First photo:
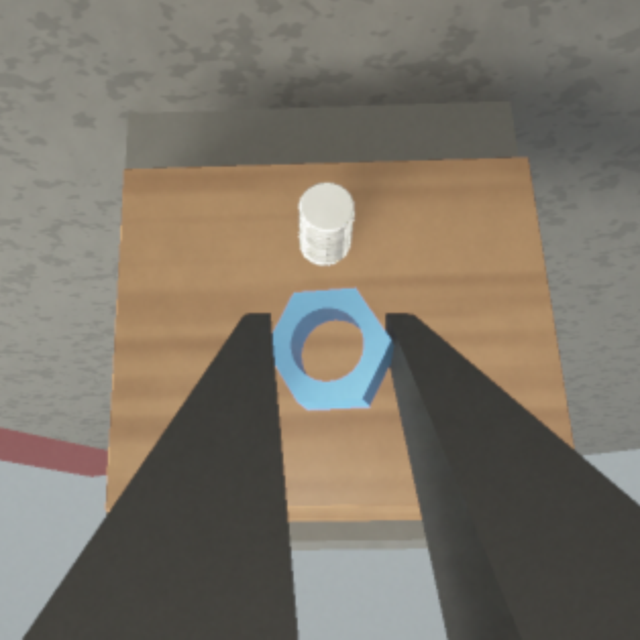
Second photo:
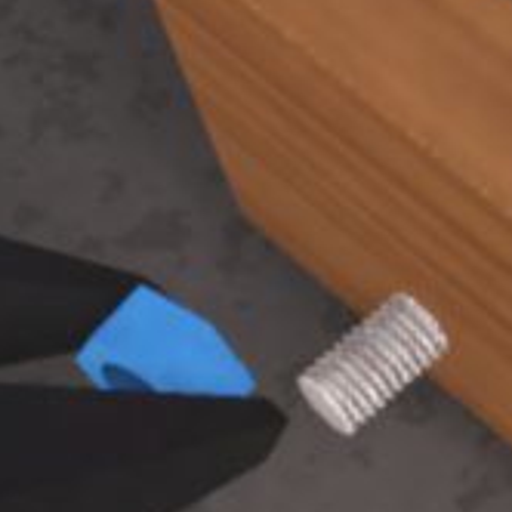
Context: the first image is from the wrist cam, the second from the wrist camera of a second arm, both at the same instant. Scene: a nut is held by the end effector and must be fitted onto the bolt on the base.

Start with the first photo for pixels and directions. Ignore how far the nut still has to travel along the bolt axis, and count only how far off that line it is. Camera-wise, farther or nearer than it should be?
Nearer
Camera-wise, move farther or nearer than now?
Farther
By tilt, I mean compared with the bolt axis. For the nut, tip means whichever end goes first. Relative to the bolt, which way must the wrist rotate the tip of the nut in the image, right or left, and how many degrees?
Left, 11 degrees
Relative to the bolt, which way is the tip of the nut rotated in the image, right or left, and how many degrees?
Right, 11 degrees
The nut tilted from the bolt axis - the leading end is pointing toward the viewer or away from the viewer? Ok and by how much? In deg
6° away
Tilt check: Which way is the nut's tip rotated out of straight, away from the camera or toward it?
The tip is rotated 6° away from the camera.
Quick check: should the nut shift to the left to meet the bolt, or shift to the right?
It should shift to the left.
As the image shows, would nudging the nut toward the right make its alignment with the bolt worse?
Yes
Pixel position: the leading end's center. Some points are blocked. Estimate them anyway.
(336, 355)
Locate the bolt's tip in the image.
(326, 206)
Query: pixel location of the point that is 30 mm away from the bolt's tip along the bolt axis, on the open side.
(333, 99)
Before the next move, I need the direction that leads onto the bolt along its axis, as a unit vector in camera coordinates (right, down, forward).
[0.05, 0.46, 0.89]
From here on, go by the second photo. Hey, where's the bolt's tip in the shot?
(323, 406)
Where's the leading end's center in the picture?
(191, 343)
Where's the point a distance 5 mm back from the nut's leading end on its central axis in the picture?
(154, 383)
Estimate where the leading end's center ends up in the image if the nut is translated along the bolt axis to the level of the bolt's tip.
(271, 277)
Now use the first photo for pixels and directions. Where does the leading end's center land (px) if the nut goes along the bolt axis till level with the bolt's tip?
(334, 374)
